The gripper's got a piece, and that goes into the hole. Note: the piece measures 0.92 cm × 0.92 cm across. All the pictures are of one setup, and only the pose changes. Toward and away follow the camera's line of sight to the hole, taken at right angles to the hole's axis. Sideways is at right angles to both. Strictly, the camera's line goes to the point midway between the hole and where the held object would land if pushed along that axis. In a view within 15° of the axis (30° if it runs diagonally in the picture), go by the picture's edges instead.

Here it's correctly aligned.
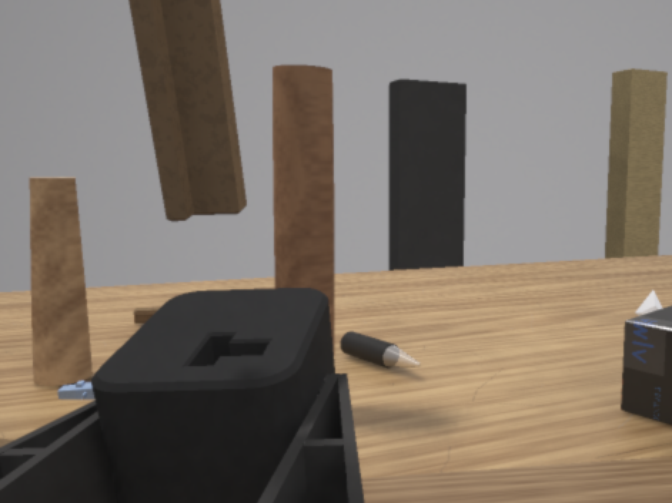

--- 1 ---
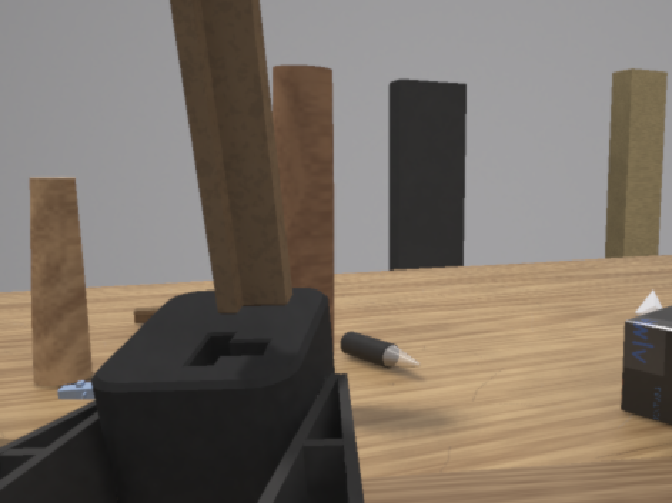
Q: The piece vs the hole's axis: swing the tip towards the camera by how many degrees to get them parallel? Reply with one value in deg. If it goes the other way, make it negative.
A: 1
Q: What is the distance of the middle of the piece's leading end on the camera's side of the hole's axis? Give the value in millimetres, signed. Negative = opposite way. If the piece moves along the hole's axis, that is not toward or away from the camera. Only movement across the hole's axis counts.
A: 1.9
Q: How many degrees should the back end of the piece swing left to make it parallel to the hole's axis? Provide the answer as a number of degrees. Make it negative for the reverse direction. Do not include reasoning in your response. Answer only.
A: 0
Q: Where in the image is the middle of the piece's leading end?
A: (259, 302)
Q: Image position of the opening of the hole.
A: (232, 347)
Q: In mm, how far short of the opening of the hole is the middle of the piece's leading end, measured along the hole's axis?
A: 7.5 mm

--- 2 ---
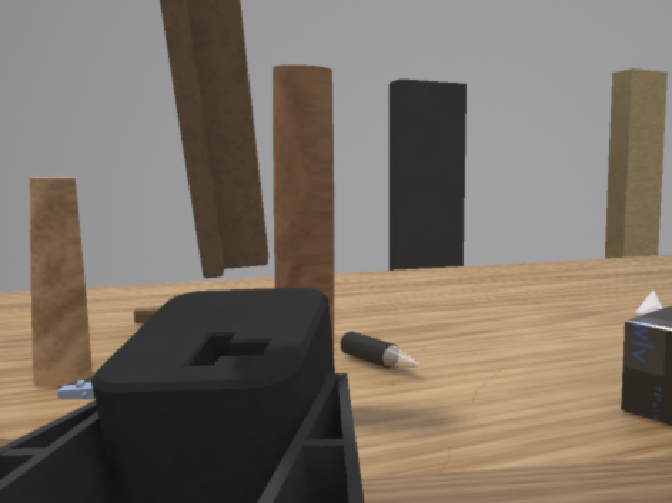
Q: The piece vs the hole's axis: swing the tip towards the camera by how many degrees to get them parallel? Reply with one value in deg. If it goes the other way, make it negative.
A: 5
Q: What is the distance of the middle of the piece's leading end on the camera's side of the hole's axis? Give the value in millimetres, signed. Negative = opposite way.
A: -3.5
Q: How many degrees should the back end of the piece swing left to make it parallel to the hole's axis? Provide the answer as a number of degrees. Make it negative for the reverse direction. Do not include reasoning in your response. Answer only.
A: 0
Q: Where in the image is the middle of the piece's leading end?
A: (238, 264)
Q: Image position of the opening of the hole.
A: (232, 347)
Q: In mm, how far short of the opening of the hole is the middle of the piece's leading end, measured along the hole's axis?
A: 12.2 mm

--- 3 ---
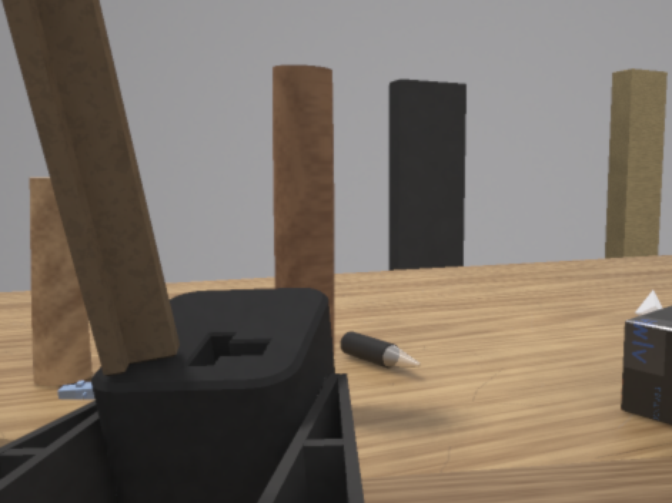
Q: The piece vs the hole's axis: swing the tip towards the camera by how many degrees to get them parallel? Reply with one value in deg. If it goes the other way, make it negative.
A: -4
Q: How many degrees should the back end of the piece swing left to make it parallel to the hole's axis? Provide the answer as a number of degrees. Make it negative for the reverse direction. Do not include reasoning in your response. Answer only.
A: -3
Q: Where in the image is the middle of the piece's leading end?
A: (145, 358)
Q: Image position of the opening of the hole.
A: (232, 347)
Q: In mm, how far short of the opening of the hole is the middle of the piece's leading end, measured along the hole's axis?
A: 0.6 mm

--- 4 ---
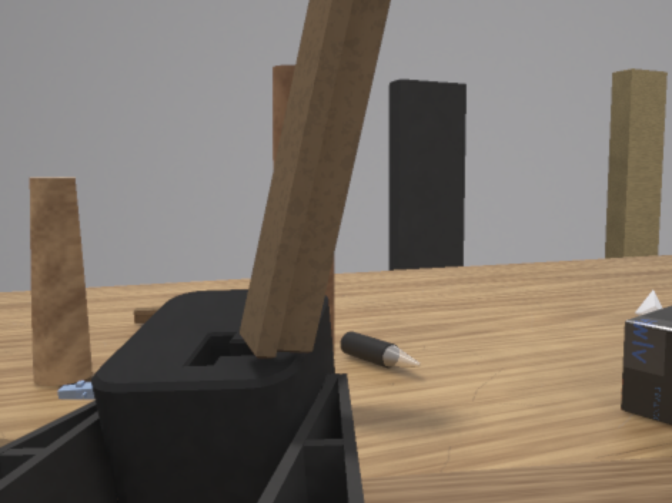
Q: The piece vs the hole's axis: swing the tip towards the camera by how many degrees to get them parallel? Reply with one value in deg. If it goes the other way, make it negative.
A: -6
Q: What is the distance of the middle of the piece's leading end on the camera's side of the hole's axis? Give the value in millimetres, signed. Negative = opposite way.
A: 7.3
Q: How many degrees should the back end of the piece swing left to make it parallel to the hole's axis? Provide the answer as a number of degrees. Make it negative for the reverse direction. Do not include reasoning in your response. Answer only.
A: 18
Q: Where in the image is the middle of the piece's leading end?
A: (277, 348)
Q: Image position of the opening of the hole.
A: (232, 347)
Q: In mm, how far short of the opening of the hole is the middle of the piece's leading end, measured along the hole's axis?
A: 2.1 mm

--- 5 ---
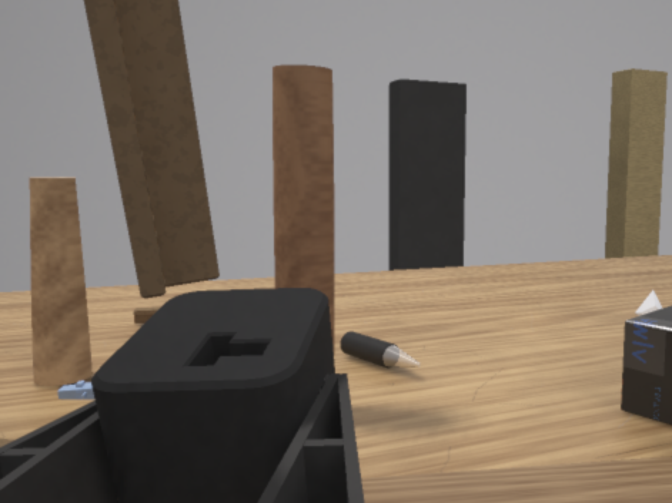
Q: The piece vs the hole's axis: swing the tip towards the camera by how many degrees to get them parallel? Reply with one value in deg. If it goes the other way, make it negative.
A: 0
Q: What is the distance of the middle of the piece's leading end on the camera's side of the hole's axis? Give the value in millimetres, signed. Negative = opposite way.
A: 11.8
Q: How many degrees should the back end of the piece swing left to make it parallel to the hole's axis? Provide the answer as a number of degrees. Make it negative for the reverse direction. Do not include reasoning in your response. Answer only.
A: 0
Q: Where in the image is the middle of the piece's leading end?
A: (181, 281)
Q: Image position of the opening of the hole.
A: (232, 347)
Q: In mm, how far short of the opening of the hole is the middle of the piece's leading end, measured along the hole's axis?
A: 16.3 mm

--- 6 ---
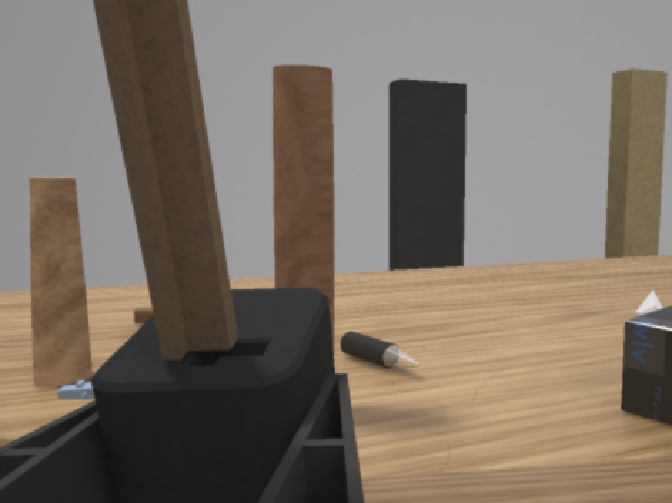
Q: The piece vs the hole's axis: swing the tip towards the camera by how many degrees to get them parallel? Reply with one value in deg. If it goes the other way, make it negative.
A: 0
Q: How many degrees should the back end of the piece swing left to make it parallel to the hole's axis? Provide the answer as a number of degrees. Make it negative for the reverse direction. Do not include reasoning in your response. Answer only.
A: 0
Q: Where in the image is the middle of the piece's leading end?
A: (205, 347)
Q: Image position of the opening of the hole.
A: (232, 347)
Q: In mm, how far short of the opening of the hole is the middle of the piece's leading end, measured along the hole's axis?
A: 0.2 mm

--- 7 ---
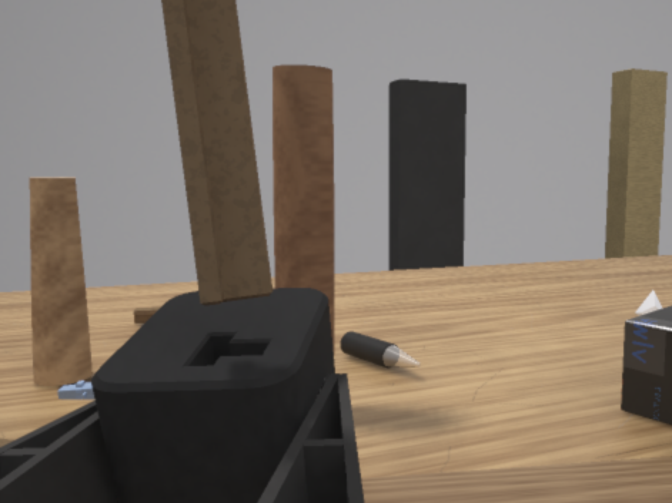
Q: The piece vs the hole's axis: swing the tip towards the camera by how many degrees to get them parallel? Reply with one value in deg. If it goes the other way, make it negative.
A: -18
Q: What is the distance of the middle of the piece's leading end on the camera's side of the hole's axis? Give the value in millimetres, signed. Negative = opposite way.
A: 4.8
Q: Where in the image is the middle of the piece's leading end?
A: (239, 299)
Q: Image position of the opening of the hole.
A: (232, 347)
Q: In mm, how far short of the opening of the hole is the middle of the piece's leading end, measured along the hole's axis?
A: 9.7 mm
